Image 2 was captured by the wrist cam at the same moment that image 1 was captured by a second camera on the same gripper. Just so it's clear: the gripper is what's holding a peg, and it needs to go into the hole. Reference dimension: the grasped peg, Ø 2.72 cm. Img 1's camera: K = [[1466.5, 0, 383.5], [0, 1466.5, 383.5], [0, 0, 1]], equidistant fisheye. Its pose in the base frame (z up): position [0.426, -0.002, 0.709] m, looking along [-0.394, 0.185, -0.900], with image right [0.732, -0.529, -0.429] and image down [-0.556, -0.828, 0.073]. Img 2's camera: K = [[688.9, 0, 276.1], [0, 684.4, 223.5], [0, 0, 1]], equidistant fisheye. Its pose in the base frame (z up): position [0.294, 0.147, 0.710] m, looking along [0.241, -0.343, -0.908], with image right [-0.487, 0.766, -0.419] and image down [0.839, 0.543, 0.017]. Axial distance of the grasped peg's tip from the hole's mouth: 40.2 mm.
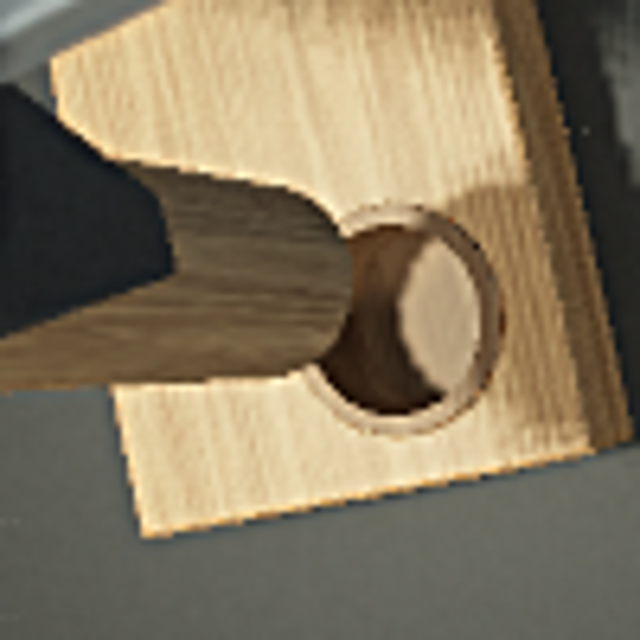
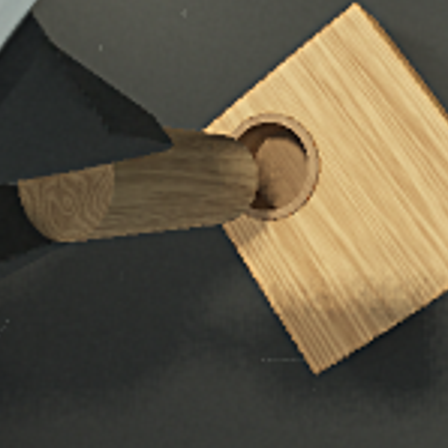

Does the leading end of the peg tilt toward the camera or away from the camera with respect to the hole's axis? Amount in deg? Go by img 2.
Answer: 2 degrees away
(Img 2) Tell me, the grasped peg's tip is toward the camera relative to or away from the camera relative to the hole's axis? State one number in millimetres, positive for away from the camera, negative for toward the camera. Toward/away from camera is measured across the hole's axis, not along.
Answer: -3
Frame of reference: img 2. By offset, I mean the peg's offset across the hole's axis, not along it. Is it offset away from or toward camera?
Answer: Toward
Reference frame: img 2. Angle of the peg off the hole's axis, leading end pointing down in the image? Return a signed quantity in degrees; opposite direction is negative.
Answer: -2
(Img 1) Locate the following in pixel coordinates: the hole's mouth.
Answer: (390, 320)
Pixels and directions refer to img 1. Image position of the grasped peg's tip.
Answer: (266, 282)
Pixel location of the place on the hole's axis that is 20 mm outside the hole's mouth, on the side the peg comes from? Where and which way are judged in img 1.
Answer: (334, 325)
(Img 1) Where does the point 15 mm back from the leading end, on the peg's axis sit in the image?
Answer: (208, 278)
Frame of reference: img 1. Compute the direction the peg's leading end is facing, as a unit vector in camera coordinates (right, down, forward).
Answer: [0.44, -0.03, 0.90]
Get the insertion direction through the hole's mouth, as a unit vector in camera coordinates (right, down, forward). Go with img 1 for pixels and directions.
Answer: [0.43, -0.07, 0.90]
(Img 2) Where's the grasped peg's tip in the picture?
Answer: (216, 179)
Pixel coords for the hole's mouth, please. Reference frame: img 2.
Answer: (266, 166)
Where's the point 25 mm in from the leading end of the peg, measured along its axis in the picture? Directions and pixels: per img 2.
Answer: (172, 178)
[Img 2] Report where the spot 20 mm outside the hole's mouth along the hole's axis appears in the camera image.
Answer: (240, 162)
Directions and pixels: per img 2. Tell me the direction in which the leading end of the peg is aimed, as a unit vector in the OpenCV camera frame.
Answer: [0.39, -0.05, 0.92]
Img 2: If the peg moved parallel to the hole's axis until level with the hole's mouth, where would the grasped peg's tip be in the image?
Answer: (273, 183)
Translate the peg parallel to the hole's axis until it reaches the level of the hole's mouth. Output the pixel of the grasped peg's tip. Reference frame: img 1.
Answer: (389, 279)
